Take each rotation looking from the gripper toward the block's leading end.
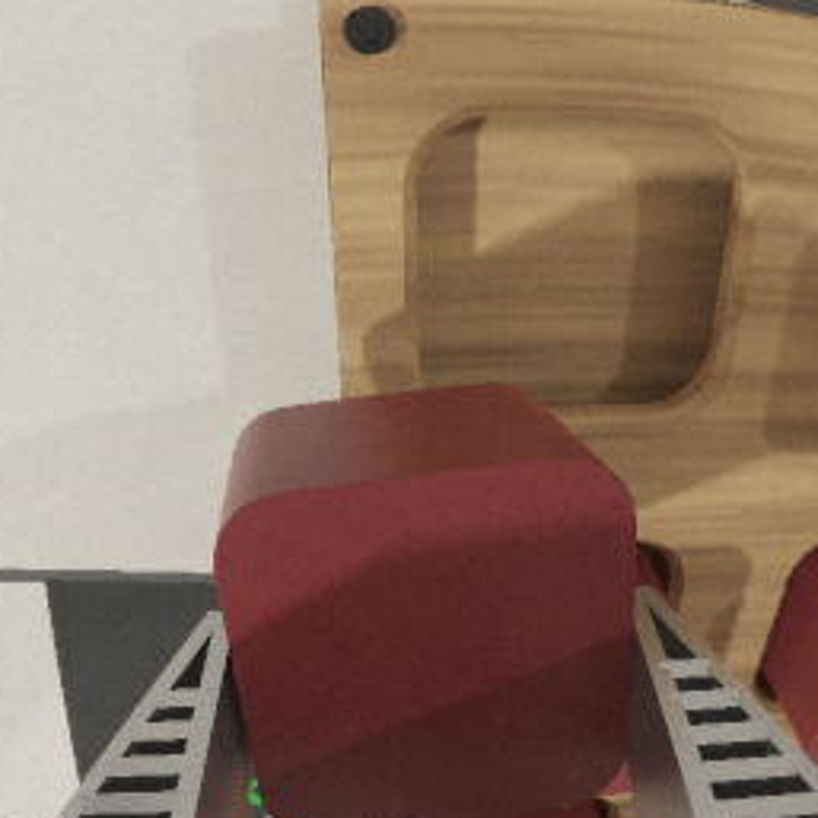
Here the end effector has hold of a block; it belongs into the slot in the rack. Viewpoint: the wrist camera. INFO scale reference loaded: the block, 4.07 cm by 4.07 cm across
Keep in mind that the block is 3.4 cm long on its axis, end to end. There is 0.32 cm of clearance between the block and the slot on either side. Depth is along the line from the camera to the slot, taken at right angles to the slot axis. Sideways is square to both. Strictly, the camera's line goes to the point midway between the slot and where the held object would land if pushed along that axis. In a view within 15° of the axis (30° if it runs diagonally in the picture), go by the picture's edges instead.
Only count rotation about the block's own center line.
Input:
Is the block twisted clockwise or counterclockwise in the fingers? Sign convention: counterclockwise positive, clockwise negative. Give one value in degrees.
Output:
+1

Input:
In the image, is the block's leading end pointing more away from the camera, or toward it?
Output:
away
